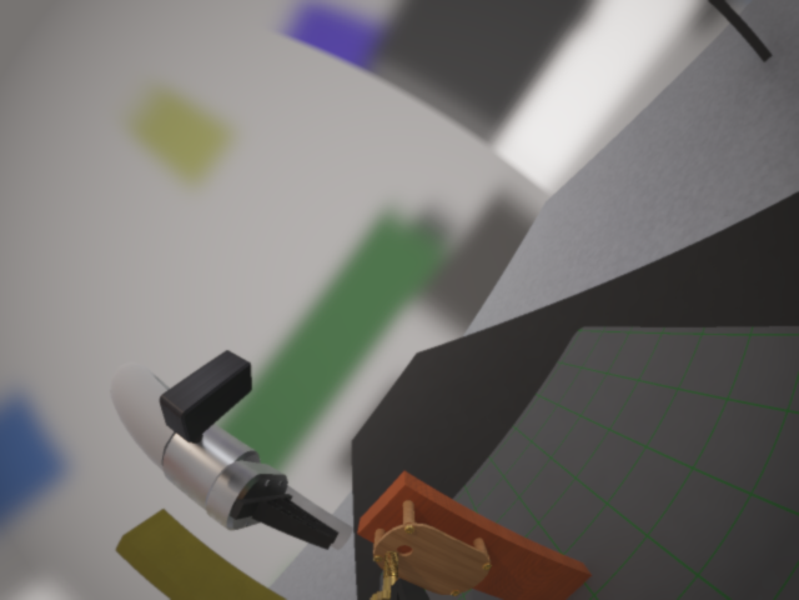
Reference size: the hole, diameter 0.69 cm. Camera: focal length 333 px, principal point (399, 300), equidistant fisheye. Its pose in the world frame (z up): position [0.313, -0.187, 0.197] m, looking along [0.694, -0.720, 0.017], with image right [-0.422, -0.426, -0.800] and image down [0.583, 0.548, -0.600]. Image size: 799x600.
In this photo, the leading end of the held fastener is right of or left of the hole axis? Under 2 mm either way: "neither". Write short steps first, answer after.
Tip at (391, 555), hole at (404, 550)
Gap along the axis ≈ 1.5 mm
Pushed straight in, it lands at (391, 553)
Its miss has a component of 12.9 px left
Scale that way ≈ 2.33 px/mm
Offset = 12.9 / 2.33 = 5.5 mm
=> left
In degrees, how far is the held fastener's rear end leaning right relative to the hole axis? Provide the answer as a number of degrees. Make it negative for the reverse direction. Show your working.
Tip at (391, 555)
20 mm back along its center line: (390, 586)
If it were straight, that would be at (390, 586)
The difference has a component of 0.0 px left
At about 2.65 px/mm, that's 0.0 / 2.65 = 0.0 mm
Its rear end leans asin(0.0 / 20) = 0° that way
=> 0
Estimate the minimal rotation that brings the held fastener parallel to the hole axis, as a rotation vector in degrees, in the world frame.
[0, 0, 0]
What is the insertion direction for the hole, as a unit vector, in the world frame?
[0.71, -0.70, 0.00]
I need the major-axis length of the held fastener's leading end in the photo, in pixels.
14
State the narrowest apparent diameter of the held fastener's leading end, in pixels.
9
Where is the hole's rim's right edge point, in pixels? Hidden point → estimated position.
(412, 550)
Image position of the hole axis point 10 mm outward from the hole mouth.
(404, 565)
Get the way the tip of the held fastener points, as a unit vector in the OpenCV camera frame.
[0.00, 0.03, 1.00]
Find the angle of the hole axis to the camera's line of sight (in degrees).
41
